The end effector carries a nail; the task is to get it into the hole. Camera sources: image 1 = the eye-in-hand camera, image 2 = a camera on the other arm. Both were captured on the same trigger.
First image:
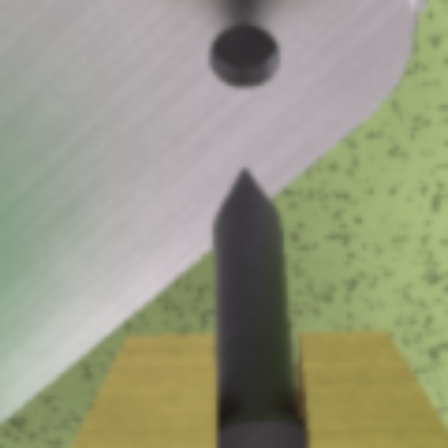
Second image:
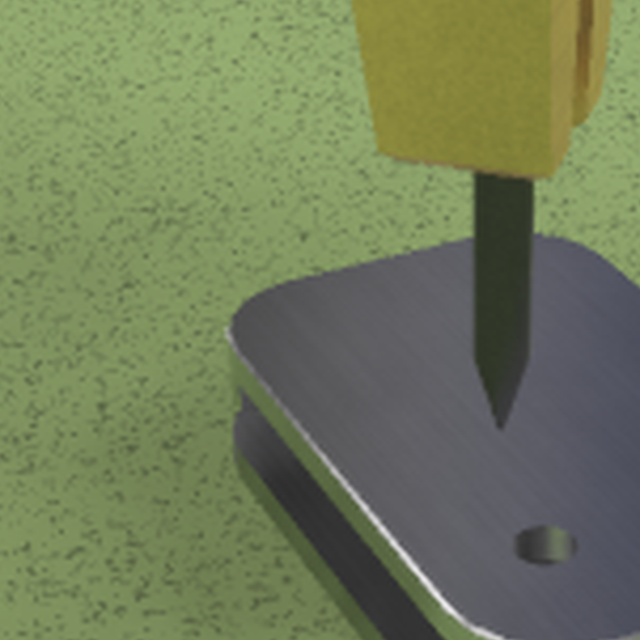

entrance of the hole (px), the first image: (244, 56)
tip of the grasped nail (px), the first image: (245, 172)
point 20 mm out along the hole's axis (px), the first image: (247, 161)
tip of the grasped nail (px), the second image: (500, 427)
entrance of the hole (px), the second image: (544, 545)
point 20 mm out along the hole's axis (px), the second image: (548, 382)
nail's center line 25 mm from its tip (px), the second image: (503, 210)
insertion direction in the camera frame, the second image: [0.01, 0.90, 0.44]
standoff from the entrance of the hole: 1.4 cm
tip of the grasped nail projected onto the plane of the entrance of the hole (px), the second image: (499, 536)
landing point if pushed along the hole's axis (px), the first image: (243, 101)
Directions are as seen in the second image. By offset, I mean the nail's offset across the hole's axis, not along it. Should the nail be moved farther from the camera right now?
No
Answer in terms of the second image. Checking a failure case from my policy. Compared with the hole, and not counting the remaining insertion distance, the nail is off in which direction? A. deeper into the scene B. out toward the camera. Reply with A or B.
A
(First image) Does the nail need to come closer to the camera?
Yes.
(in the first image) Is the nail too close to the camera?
No.
